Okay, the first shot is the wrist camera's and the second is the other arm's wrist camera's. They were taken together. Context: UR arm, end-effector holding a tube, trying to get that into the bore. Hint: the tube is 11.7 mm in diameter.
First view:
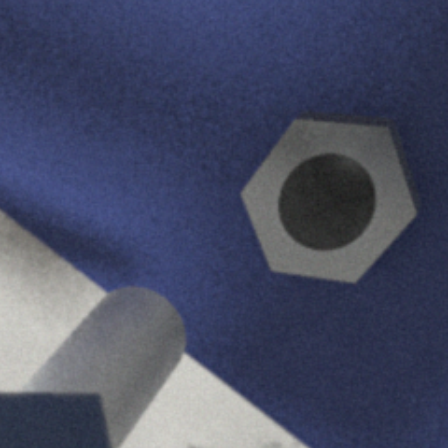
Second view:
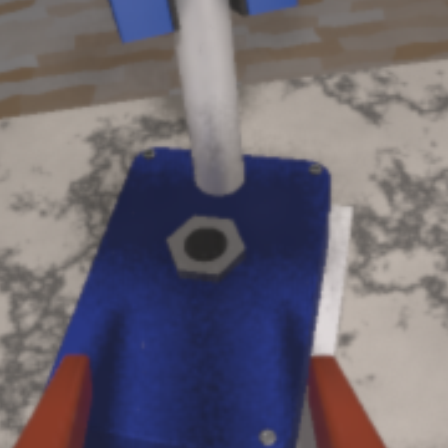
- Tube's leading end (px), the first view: (136, 336)
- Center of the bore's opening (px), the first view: (326, 203)
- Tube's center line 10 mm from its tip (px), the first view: (106, 374)
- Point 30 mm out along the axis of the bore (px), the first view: (271, 290)
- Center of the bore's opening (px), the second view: (205, 244)
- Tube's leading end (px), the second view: (220, 177)
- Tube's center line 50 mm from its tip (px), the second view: (199, 1)
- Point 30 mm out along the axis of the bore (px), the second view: (194, 172)
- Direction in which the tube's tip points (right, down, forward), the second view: [0.08, 0.73, 0.68]
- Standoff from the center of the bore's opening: 39.5 mm
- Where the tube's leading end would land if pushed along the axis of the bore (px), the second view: (231, 273)
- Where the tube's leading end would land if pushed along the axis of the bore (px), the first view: (229, 219)

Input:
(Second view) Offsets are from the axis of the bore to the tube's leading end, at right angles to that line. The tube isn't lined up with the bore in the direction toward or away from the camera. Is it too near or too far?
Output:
Too near

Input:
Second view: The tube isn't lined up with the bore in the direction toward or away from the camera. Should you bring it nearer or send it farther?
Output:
Farther

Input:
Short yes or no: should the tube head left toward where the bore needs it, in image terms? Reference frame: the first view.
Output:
No

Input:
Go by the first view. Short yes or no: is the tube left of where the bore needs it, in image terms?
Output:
Yes
